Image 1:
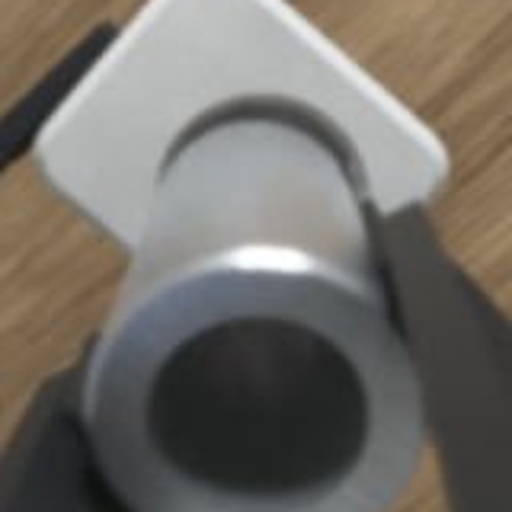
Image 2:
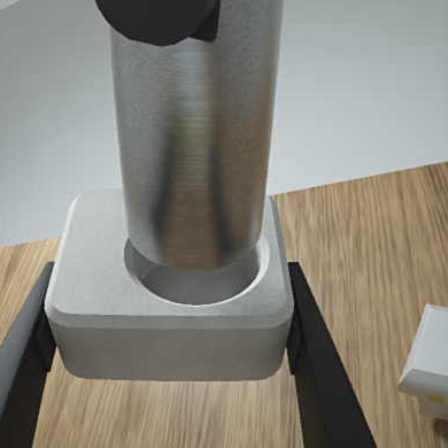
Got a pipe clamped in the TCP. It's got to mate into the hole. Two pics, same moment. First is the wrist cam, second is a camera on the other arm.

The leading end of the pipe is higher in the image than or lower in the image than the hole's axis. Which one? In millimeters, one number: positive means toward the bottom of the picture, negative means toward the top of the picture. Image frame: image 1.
0.8
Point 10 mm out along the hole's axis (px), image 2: (196, 222)
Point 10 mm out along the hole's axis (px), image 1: (262, 213)
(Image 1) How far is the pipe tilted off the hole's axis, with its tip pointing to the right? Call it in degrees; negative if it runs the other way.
0
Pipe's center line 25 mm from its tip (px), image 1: (254, 257)
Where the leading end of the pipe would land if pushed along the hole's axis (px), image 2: (194, 254)
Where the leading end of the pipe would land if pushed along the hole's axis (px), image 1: (254, 204)
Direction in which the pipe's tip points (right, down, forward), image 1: [-0.01, -0.09, 1.00]
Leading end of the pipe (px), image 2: (194, 222)
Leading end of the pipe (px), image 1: (254, 219)
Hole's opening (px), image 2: (196, 250)
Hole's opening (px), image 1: (262, 200)
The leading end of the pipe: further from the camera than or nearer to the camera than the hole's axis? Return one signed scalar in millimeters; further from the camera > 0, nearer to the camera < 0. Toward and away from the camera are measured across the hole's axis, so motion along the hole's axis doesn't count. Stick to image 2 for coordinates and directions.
-1.5
